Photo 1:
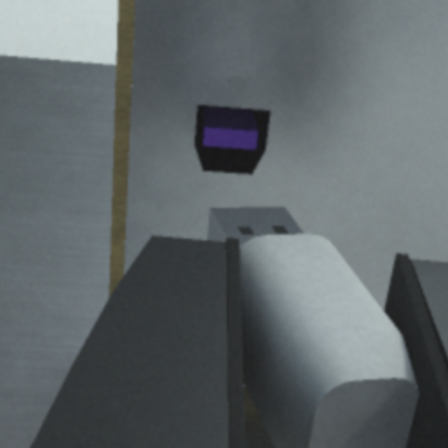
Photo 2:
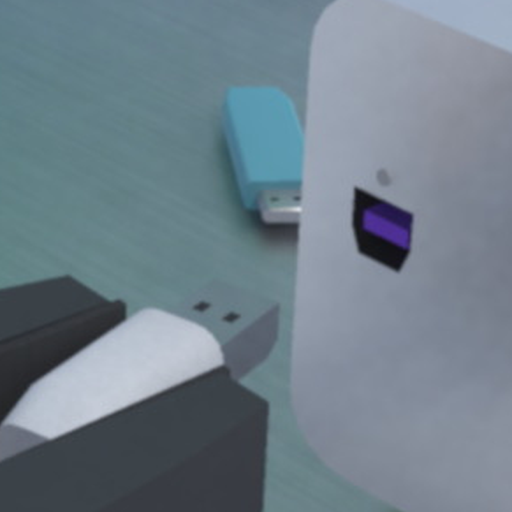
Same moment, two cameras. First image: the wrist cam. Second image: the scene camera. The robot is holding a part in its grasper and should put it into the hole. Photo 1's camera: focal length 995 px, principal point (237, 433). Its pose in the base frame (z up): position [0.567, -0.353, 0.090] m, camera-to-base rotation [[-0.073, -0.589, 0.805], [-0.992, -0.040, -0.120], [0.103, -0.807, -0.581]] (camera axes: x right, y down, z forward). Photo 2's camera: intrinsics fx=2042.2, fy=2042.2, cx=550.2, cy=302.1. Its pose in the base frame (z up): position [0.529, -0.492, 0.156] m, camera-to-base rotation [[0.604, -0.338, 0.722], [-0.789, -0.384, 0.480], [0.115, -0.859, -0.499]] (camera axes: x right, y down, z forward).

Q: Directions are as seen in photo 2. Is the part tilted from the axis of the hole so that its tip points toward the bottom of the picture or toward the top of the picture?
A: Up

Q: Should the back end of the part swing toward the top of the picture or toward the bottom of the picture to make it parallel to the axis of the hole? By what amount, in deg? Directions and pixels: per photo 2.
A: Up, 7°

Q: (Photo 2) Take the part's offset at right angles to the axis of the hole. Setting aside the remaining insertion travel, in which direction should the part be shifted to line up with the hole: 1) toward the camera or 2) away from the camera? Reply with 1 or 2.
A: 1

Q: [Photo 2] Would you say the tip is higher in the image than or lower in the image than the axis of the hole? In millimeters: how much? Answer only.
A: Lower, 2.3 mm

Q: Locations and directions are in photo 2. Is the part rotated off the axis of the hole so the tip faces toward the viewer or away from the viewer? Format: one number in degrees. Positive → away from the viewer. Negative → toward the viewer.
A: 8

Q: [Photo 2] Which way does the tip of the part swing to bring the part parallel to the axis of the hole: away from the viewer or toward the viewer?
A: Toward
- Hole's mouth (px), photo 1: (230, 140)
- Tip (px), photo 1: (243, 239)
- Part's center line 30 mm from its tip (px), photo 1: (342, 401)
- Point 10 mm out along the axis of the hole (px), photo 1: (237, 172)
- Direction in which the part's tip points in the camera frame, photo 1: [-0.27, -0.59, 0.76]
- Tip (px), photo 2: (246, 319)
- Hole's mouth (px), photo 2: (381, 231)
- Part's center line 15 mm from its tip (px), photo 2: (161, 383)
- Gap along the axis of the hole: 20.8 mm
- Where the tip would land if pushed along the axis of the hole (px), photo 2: (380, 255)
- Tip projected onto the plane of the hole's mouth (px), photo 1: (229, 164)
